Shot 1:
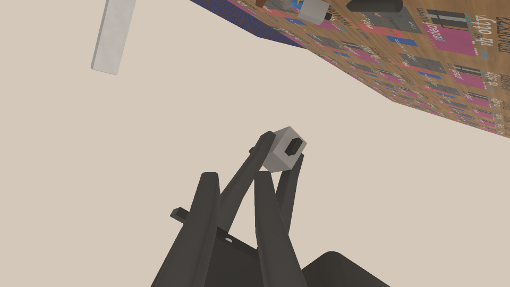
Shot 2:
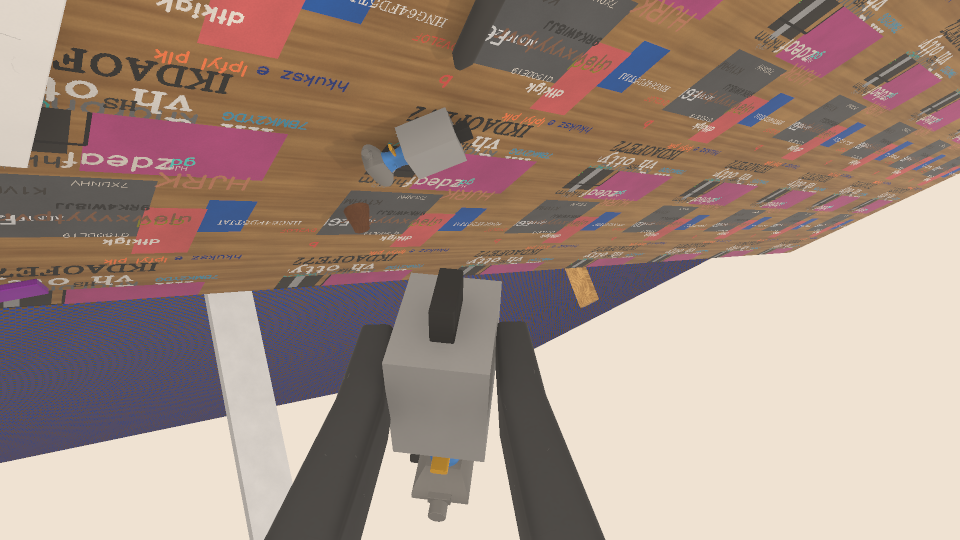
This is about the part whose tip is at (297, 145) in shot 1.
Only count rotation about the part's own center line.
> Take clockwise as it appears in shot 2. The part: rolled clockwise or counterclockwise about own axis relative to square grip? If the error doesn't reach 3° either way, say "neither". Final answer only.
Clockwise
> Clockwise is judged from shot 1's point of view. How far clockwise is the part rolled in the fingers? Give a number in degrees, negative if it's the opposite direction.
8
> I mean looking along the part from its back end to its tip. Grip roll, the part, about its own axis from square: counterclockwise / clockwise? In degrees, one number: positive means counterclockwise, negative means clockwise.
8
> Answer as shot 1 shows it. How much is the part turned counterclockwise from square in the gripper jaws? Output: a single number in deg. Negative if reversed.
-8
